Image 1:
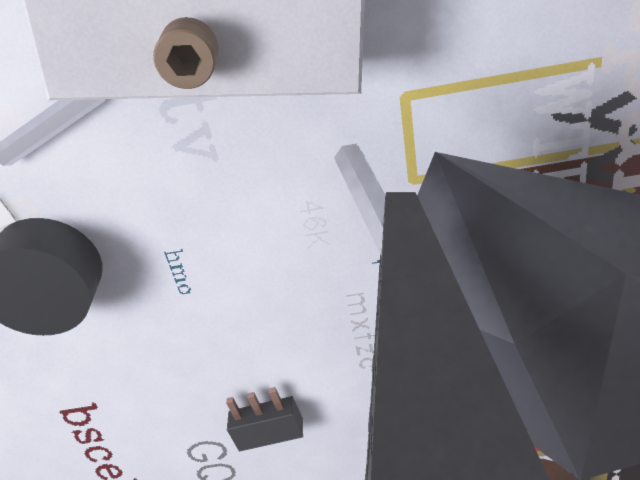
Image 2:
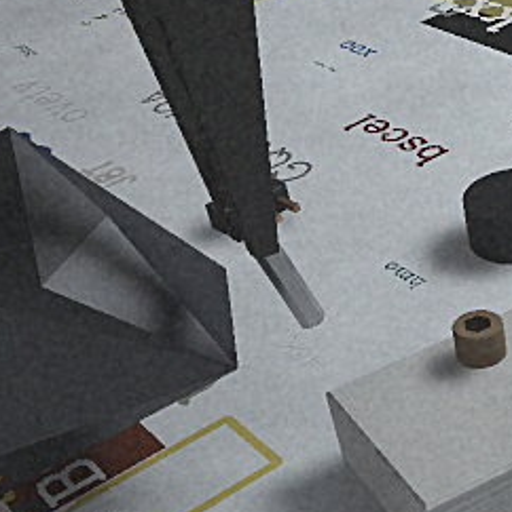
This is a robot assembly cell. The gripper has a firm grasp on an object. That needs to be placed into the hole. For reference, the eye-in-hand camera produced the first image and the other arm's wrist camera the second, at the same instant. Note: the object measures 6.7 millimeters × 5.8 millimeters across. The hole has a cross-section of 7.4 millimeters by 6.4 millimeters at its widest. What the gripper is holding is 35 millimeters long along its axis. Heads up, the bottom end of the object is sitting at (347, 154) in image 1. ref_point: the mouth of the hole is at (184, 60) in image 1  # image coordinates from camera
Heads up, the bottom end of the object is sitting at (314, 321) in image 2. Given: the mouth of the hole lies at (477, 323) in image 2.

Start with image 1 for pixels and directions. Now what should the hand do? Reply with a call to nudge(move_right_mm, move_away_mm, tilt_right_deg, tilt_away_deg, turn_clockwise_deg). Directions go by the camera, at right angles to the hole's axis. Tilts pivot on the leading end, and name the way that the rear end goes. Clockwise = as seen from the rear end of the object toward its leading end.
nudge(-35.4, -15.9, -15, -11, 0)
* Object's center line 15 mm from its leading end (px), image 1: (371, 200)
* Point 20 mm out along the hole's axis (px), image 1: (169, 98)
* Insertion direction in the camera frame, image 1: [-0.05, -0.57, 0.82]
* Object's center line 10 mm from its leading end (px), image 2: (292, 289)
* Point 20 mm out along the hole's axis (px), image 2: (466, 253)
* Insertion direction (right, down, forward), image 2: [0.11, 0.74, 0.66]
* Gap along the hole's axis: 5.8 mm
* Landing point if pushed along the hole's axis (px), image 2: (319, 341)
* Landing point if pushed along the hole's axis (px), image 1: (345, 142)
